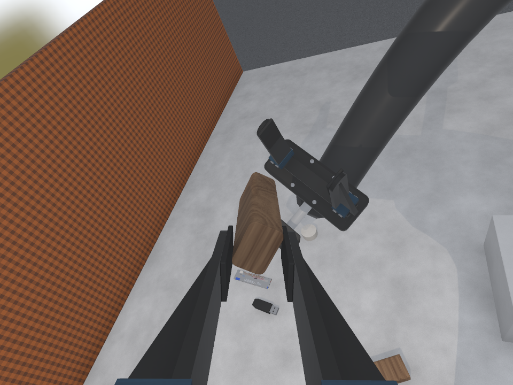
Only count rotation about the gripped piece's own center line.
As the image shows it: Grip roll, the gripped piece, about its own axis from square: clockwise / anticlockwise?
Clockwise

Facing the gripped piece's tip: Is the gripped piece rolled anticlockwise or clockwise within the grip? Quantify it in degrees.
24.8 degrees anticlockwise

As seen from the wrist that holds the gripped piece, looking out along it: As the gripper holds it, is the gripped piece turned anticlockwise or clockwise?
Clockwise
